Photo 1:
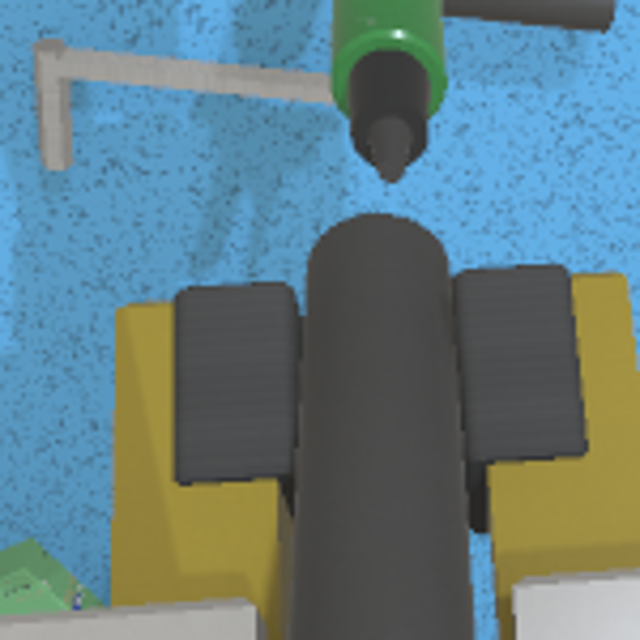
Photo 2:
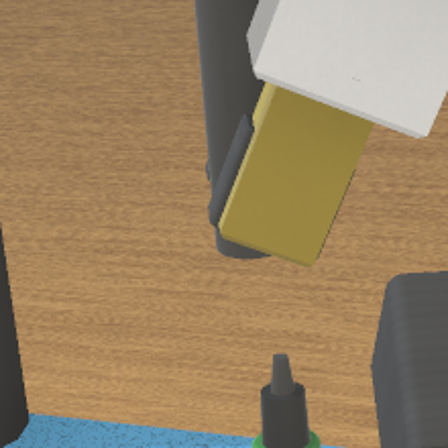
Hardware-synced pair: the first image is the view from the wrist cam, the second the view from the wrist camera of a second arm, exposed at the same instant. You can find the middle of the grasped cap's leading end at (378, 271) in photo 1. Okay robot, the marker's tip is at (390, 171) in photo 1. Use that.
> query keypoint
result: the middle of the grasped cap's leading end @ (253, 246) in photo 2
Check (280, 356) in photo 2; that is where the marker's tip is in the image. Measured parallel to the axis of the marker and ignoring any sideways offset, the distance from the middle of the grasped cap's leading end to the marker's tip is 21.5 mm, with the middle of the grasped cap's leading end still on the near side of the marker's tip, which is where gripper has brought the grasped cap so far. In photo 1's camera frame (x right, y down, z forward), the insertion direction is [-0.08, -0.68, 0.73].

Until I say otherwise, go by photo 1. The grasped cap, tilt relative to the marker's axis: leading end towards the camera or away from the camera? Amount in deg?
0 degrees

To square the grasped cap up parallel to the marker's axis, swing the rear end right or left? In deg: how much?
0 degrees

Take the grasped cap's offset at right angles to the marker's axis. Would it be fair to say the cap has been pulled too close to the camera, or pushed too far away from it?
pulled

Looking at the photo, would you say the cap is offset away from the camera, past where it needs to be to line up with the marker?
No
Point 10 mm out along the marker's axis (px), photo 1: (392, 228)
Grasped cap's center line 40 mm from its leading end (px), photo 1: (382, 611)
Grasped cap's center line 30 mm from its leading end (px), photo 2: (239, 70)
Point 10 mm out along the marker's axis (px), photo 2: (277, 304)
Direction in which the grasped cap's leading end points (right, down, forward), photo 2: [0.07, 0.87, 0.49]
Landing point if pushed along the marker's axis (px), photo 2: (261, 360)
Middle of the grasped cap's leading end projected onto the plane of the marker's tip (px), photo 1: (377, 142)
